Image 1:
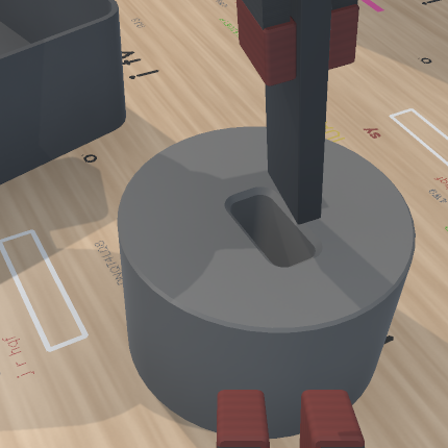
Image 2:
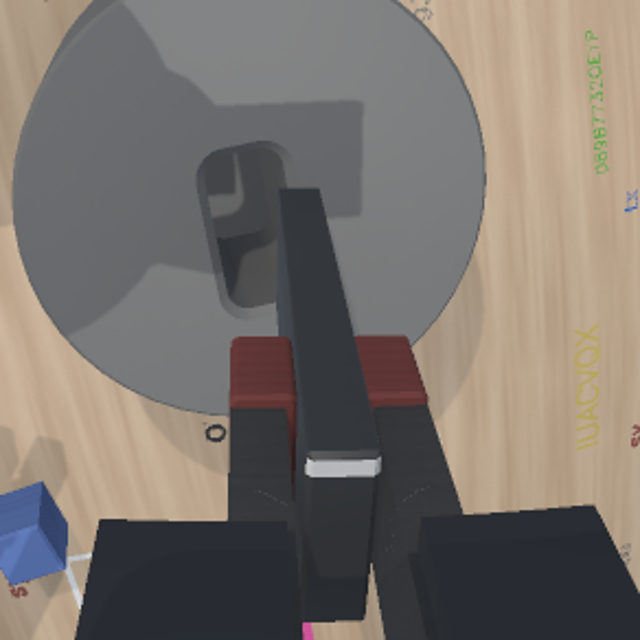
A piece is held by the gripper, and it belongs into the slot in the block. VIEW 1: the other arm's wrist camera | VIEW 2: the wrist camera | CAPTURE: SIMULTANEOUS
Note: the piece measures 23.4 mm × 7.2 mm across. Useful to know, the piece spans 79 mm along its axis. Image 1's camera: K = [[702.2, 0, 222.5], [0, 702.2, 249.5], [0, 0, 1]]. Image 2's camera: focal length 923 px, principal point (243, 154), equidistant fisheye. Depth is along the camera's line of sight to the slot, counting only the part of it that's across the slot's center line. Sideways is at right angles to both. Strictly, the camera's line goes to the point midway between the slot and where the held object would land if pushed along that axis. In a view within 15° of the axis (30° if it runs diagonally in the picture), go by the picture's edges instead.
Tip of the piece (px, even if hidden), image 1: (293, 195)
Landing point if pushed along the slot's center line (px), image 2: (287, 230)

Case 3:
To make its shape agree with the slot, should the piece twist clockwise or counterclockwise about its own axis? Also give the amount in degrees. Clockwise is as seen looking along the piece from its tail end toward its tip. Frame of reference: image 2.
Counterclockwise, 10°
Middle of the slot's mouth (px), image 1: (272, 225)
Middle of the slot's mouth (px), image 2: (256, 233)
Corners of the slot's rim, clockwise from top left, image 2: (201, 162), (281, 145), (307, 299), (232, 316)

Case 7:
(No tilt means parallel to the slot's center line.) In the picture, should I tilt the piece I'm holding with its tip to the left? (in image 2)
Yes

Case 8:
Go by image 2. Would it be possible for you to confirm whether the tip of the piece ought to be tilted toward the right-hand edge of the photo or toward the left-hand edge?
It ought to be tilted toward the left-hand edge.
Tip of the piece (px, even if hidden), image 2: (297, 249)
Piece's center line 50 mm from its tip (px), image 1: (294, 49)
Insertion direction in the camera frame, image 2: [-0.13, -0.25, 0.96]
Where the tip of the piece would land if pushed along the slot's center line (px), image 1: (289, 220)
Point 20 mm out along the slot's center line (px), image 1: (278, 173)

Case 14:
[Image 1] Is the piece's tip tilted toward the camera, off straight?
No.

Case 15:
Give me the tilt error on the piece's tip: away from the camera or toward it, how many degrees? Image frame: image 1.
Away from the camera, 6°
